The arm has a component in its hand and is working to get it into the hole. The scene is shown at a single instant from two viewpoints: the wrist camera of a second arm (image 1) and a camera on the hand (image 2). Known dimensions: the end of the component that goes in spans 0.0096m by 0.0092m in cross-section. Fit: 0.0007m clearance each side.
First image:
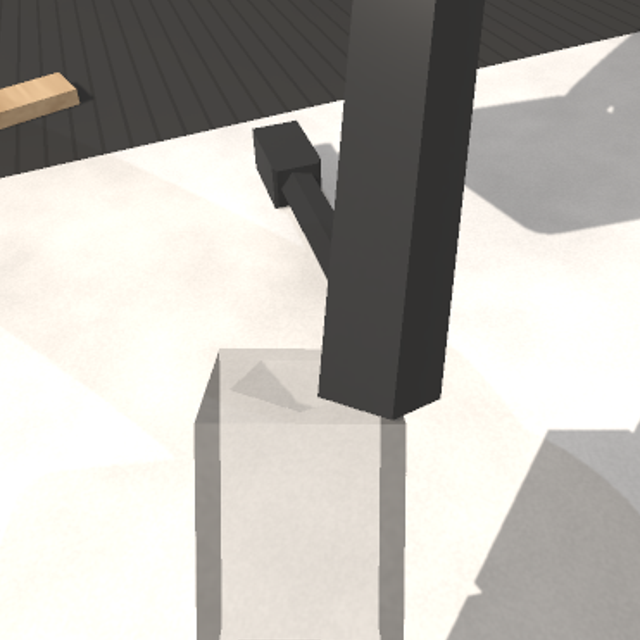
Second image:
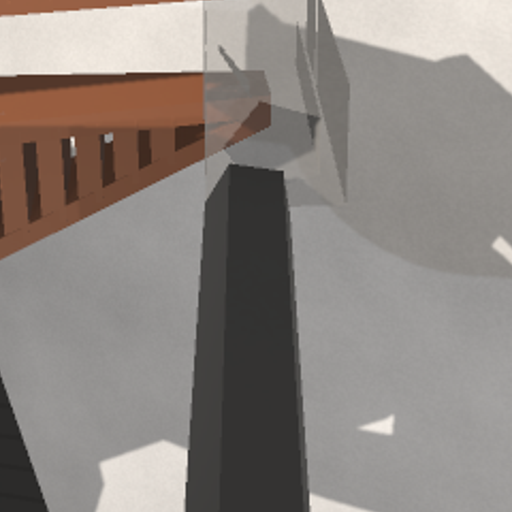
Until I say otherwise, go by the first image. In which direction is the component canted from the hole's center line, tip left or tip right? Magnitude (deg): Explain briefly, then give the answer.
Tip at (374,388)
20 mm back along its center line: (400,134)
If it were straight, that would be at (376,132)
The difference has a component of 22.3 px right
At about 13.35 px/mm, that's 22.3 / 13.35 = 1.7 mm
Its rear end leans asin(1.7 / 20) = 5° that way, so its tip points left
Answer: 5° left
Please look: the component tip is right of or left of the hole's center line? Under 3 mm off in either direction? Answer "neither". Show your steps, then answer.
Tip at (374,388), hole at (300,381)
Gap along the axis ≈ 0.6 mm
Pushed straight in, it lands at (374,396)
Its miss has a component of 74.7 px right
Scale that way ≈ 12.47 px/mm
Offset = 74.7 / 12.47 = 6.0 mm
Answer: right
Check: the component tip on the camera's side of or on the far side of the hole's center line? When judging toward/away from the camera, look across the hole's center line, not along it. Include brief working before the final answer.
The first image: tip at (374,388), hole at (300,381)
The second image: tip at (249,197), hole at (276,147)
Let g be the gap along the axis, d the offset away from the first image's camera, and s the offset to the right in the first image
s ≈ 6.0 mm
In the first image it looks -0.5 mm out along the axis: 0.93 g + 0.37 d - 0.02 s = -0.5
In the second image it looks -3.7 mm across the axis (right is positive): 0.98 d - 0.18 s = -3.7
Solving: g = 0.7 mm, d = -2.7 mm
Answer: camera's side
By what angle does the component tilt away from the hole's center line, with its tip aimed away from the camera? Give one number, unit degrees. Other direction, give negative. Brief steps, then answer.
If it were straight, the component would be seen about 68° from end-on
It's seen about 66° from end-on
Its rear end leans 68 - 66 = 2° towards the camera, so its tip points away from the camera
Answer: 2
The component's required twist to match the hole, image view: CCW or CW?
CW
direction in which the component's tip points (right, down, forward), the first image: [-0.08, 0.99, 0.12]
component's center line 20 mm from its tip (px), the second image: (250,349)
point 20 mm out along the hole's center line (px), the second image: (294,272)
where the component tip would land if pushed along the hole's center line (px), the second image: (249,194)
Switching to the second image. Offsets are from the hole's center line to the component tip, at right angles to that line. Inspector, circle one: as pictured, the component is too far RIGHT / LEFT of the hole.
Left
